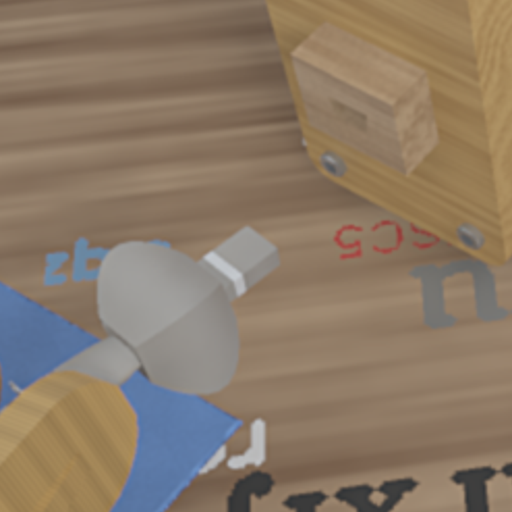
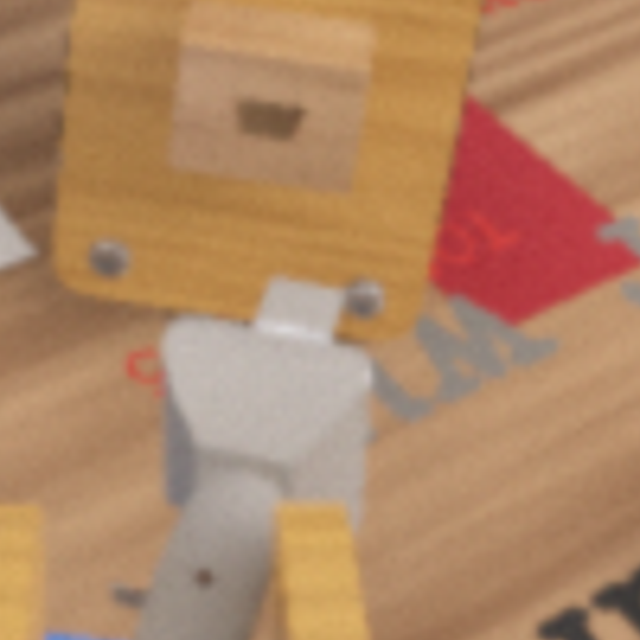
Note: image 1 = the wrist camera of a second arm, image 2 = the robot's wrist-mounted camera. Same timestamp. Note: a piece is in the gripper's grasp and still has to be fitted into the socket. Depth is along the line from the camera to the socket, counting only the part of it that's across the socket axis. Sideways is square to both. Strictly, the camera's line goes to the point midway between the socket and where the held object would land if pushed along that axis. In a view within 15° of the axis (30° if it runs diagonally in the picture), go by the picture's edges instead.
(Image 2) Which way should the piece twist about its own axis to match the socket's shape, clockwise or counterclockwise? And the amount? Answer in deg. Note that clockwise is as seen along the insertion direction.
Clockwise, 5 degrees
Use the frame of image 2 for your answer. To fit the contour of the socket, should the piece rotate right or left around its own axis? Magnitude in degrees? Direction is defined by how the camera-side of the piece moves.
Right, 5 degrees
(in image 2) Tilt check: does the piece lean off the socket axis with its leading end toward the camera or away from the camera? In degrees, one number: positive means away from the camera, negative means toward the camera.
1
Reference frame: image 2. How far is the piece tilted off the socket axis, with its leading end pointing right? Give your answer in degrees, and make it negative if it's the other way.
9
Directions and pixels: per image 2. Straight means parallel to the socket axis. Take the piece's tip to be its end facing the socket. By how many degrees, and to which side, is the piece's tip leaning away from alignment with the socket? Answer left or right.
9 degrees, right
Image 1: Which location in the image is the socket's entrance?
(349, 115)
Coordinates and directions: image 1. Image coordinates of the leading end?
(265, 246)
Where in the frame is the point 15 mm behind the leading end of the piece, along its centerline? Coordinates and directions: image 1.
(162, 323)
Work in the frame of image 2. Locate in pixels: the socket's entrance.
(267, 120)
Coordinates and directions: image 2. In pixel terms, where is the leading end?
(308, 300)
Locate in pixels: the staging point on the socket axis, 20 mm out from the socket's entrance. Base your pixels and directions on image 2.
(245, 279)
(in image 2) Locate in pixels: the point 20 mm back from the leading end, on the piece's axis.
(243, 488)
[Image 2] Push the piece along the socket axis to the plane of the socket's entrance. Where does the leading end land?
(324, 127)
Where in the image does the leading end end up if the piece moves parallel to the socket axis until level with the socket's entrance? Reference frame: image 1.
(379, 130)
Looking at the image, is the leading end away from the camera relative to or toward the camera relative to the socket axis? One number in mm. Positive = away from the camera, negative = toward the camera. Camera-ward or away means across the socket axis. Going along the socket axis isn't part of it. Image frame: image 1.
-2.9
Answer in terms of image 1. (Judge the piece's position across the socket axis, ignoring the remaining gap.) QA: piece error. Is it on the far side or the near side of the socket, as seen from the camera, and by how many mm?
Near side, 2.9 mm
